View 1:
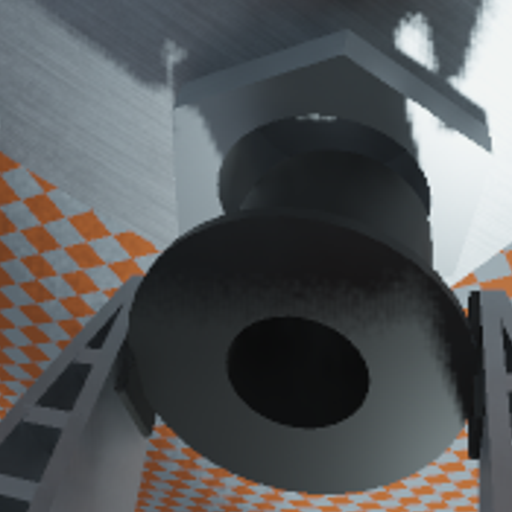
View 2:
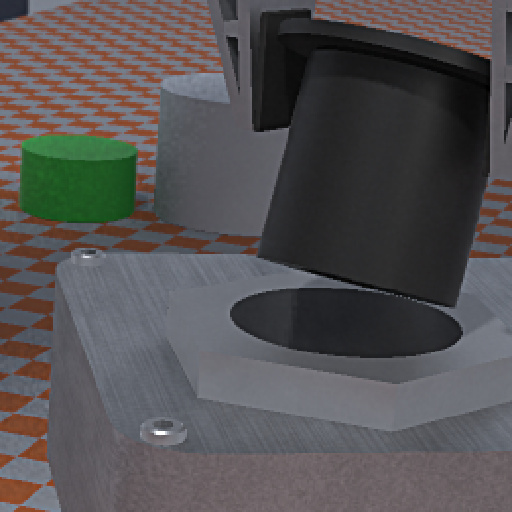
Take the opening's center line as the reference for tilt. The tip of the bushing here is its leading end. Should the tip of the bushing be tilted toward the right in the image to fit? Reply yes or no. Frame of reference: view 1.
no
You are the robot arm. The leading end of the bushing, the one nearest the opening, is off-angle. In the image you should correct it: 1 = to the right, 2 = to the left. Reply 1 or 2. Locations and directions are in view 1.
2
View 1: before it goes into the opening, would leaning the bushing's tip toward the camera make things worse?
no
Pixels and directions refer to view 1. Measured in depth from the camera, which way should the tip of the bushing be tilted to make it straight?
Toward the camera
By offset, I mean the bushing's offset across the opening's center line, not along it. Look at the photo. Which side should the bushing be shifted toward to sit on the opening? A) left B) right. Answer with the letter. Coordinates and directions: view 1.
A
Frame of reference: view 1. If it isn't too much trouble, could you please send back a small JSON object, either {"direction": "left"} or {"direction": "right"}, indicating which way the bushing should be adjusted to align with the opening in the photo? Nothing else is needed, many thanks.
{"direction": "left"}
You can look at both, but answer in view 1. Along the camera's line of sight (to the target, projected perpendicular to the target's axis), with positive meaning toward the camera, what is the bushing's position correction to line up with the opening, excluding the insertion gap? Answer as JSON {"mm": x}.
{"mm": 1}
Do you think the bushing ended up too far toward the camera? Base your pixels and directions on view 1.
No
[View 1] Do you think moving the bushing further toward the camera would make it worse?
No
